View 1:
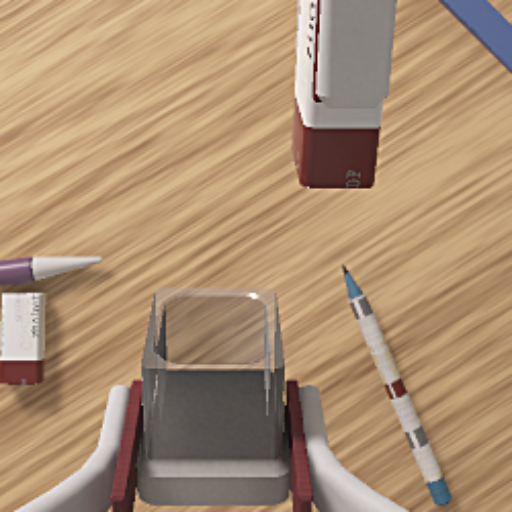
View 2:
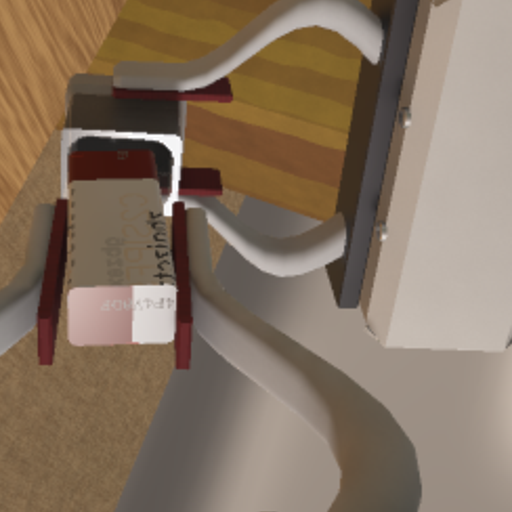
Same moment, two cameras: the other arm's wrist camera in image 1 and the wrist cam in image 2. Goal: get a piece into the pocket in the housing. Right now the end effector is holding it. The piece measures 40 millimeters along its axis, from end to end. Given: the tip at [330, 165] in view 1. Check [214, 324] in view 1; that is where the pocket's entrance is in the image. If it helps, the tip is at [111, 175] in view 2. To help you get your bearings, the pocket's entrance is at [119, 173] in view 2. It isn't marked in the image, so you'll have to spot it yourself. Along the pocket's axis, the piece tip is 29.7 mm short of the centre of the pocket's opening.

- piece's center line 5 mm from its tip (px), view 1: [333, 138]
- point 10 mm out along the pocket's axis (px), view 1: [214, 273]
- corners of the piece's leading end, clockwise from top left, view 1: [290, 144], [357, 145], [375, 189], [300, 188]
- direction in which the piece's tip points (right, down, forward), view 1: [-0.02, 0.90, 0.44]
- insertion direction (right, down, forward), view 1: [0.00, 0.95, 0.33]
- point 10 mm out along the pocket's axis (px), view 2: [117, 197]
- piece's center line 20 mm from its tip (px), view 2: [116, 237]
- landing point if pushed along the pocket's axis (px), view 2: [120, 103]
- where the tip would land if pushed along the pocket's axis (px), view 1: [324, 323]

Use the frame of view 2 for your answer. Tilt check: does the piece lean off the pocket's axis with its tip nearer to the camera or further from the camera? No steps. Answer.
further

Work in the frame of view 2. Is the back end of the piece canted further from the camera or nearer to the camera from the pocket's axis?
nearer

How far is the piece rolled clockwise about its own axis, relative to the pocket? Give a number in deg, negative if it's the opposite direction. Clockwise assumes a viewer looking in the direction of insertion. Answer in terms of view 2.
-2

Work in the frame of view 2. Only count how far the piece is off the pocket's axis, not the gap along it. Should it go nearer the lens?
No

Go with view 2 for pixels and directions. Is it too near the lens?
Yes

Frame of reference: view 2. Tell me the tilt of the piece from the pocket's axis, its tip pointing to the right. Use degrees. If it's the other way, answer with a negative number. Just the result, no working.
-7
